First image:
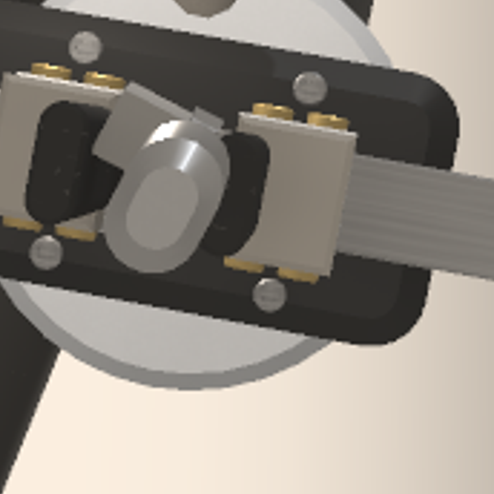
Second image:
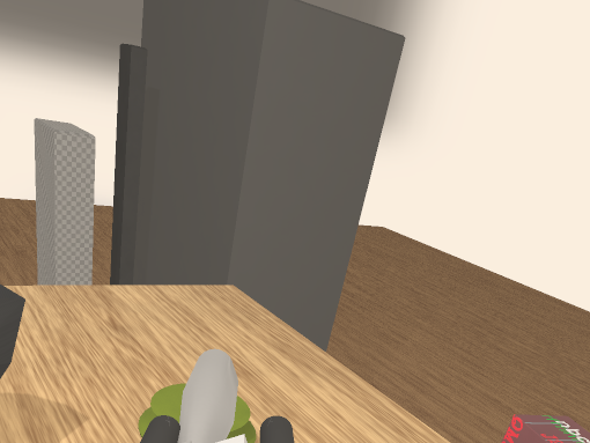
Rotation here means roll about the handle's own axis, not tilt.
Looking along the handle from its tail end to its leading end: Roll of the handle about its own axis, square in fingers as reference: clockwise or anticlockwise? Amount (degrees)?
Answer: Anticlockwise, 17.7°
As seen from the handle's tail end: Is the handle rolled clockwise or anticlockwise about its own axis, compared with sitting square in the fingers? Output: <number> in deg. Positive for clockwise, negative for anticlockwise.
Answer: -17.7
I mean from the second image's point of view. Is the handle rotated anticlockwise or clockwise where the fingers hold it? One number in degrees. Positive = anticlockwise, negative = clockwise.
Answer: +17.7
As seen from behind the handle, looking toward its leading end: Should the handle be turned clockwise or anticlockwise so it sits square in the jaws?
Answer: Clockwise
